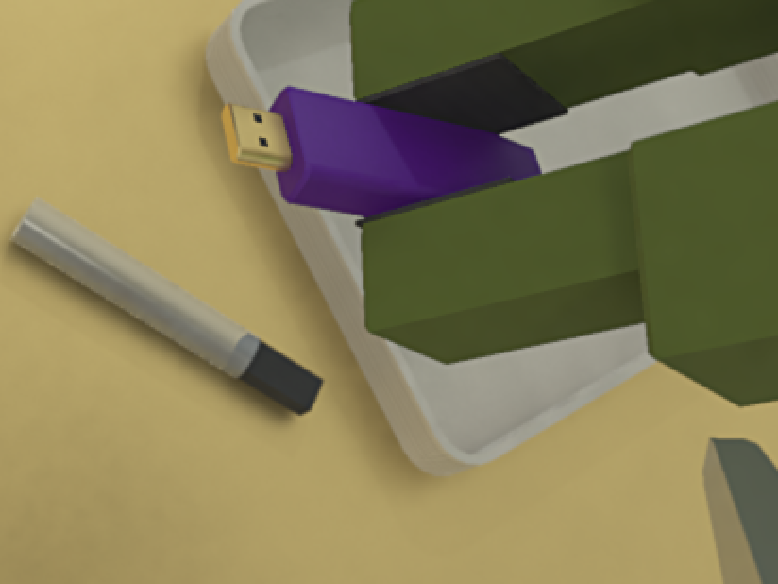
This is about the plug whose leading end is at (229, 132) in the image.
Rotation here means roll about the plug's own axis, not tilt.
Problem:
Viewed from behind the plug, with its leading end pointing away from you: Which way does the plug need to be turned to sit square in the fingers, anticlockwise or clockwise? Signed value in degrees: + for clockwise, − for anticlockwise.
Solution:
-19
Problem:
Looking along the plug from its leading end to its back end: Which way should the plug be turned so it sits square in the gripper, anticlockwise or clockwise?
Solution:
Clockwise
